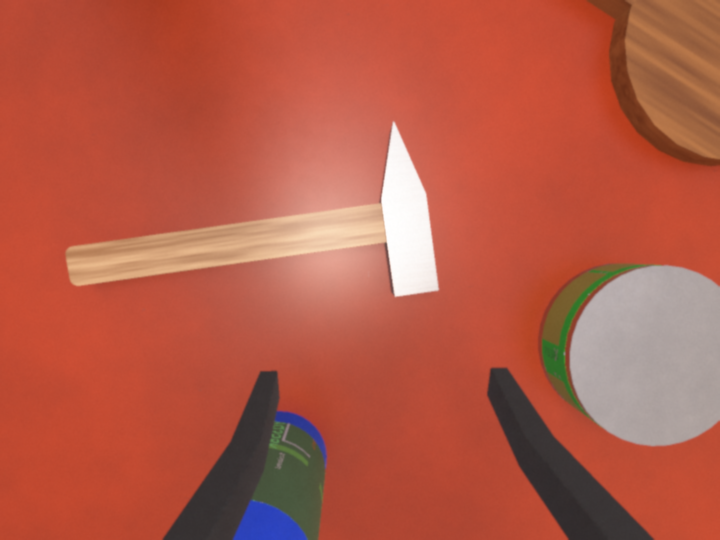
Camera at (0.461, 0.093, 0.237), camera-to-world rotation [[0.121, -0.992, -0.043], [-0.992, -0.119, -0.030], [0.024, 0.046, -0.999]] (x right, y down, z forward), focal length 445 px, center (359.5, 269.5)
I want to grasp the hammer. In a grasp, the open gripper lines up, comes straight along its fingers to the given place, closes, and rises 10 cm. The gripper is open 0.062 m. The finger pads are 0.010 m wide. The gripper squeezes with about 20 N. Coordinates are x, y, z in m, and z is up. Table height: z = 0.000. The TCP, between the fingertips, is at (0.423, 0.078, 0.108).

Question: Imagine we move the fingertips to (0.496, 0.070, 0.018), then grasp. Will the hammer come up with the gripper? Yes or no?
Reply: Yes

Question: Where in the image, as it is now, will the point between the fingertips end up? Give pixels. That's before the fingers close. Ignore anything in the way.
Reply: (404, 185)

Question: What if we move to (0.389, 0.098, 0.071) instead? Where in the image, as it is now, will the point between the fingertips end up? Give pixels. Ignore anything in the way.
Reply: (313, 438)

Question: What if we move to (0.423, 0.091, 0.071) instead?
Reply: (341, 349)

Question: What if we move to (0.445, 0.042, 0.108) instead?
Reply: (513, 323)

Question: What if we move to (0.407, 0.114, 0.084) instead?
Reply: (270, 398)

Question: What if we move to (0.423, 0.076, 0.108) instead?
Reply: (392, 384)

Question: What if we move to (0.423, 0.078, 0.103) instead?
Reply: (383, 378)

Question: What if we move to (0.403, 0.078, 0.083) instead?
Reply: (371, 418)

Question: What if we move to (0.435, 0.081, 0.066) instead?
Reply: (372, 322)
